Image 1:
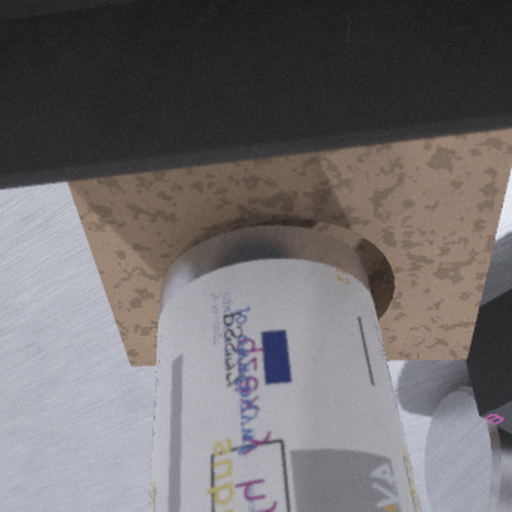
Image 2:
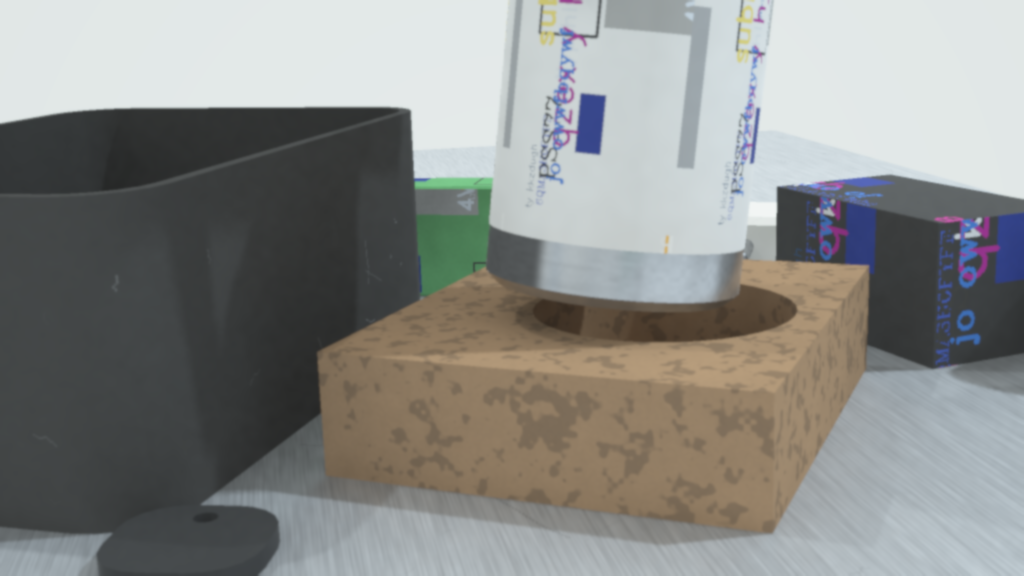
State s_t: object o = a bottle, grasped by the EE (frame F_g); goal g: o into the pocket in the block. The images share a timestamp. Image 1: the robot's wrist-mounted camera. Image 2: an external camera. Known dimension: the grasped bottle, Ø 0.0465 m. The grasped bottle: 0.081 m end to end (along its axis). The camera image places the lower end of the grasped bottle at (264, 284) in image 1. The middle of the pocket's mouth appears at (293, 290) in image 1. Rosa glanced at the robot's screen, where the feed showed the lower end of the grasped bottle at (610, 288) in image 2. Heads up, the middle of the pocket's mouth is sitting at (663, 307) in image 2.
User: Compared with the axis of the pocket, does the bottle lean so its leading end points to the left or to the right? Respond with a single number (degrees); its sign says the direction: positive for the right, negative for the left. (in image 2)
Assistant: -7
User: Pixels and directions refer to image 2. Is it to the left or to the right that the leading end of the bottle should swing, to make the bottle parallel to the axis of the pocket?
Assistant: right
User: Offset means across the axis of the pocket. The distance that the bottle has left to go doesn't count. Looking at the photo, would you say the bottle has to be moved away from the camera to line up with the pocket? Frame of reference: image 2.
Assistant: Yes
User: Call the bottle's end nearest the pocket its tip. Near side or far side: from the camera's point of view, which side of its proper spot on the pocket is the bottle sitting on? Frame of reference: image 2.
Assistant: Near side
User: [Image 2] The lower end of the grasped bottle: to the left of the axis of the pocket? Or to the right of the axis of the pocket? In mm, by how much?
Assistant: 9.8 mm left
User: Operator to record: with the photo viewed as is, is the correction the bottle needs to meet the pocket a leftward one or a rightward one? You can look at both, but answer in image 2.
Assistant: Rightward
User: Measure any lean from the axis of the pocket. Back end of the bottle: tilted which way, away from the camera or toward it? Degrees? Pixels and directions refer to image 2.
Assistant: Away from the camera, 4°
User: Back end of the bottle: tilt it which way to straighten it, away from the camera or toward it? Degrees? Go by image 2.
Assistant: Toward the camera, 4°
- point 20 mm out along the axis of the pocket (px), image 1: (293, 364)
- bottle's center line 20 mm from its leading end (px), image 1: (271, 365)
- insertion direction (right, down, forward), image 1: [0.00, -0.63, 0.78]
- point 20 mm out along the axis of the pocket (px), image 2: (662, 201)
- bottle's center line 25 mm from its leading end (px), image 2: (624, 153)
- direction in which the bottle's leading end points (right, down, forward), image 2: [-0.09, 0.98, 0.16]
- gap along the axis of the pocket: 4.5 mm
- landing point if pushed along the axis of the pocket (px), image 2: (610, 312)
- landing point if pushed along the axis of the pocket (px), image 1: (264, 269)
